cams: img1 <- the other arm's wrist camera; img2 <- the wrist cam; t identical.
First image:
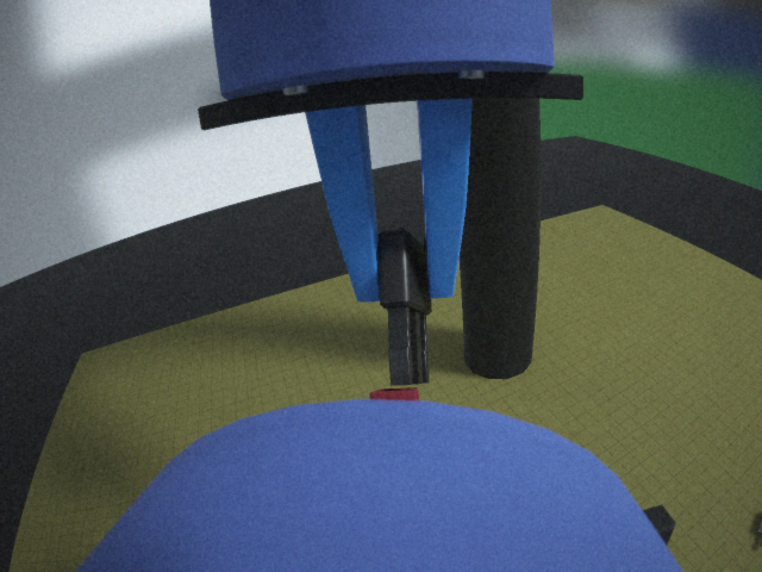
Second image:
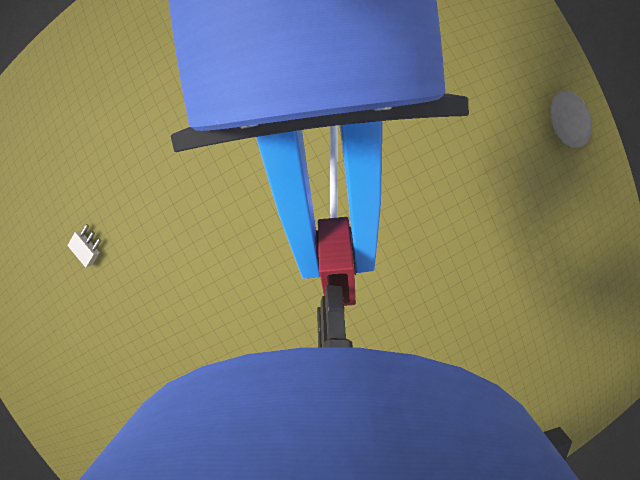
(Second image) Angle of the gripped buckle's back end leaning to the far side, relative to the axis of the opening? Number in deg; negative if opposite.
0

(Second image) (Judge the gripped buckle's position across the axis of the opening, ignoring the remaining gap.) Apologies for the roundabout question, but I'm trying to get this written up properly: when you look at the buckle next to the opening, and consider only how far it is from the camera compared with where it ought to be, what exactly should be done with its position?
Move it closer to the camera

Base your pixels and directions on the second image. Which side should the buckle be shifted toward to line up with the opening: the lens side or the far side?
the lens side

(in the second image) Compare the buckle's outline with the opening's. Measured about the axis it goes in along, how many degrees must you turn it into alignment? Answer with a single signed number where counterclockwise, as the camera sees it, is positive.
+17 degrees

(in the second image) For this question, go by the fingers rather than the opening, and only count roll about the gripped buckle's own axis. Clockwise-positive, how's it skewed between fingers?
+17°

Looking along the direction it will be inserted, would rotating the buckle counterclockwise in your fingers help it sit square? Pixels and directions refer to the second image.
Yes
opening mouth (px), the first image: [396, 389]
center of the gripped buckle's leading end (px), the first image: [411, 384]
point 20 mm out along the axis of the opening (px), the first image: [393, 315]
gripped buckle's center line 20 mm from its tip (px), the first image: [407, 312]
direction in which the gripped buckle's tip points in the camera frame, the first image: [0.04, 0.98, -0.22]
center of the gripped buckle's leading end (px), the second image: [329, 298]
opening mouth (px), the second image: [339, 289]
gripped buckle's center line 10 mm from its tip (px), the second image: [330, 323]
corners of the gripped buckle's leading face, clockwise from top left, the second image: [326, 285], [342, 286], [331, 310], [316, 309]
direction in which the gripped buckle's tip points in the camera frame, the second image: [-0.04, -0.76, 0.65]
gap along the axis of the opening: 1.2 mm
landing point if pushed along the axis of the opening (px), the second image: [328, 295]
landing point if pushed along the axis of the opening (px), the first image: [411, 388]

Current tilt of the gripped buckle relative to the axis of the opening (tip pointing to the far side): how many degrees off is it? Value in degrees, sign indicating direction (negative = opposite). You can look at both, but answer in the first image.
0
